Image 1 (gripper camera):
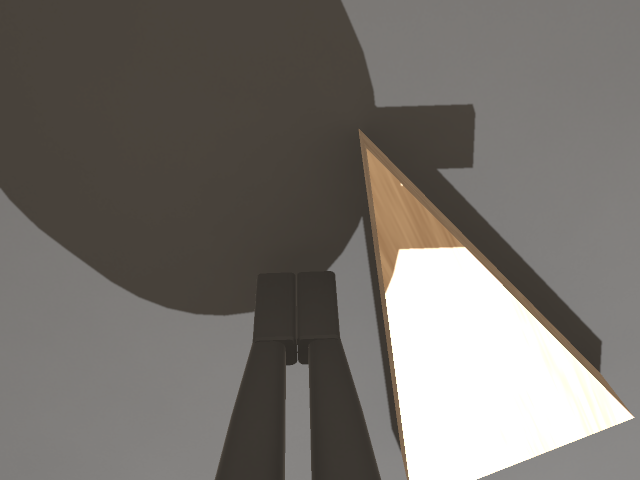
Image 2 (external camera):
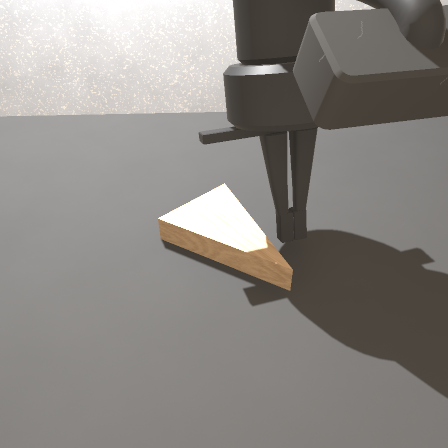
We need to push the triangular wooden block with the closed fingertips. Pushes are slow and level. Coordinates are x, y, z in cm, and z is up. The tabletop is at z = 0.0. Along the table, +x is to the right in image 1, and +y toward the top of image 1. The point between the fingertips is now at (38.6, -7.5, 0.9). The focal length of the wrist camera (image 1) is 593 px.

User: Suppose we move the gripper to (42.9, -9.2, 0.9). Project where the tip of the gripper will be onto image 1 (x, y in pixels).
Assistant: (467, 343)

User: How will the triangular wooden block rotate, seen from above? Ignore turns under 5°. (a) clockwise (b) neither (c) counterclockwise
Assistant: a
